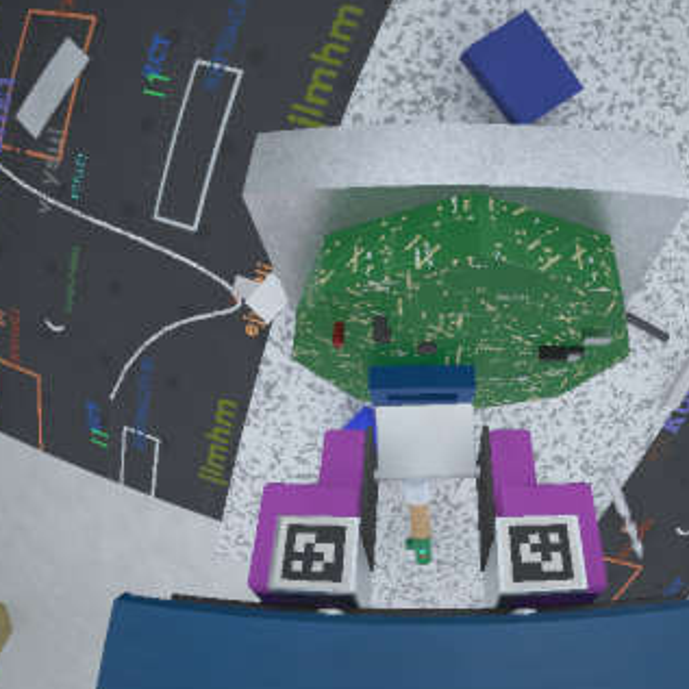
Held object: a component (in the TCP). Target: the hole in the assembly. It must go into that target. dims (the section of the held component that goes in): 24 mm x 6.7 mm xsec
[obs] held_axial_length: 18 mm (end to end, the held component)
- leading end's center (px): (424, 408)
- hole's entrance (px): (422, 397)
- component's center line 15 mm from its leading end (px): (427, 467)
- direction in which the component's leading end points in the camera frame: [-0.04, -0.96, 0.27]
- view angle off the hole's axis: 70 degrees
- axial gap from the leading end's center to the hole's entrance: 1.90 cm
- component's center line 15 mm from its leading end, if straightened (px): (425, 466)
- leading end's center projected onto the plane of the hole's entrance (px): (423, 340)

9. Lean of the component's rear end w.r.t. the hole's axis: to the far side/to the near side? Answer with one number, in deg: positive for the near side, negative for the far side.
-4

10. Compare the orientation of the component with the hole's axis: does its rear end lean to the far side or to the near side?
far side

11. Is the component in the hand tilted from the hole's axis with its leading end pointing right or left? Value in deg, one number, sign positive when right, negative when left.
-2

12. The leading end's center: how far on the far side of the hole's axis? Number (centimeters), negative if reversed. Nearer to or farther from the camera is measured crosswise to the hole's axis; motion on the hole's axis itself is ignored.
-4.44

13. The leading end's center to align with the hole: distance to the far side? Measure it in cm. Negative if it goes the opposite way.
4.44
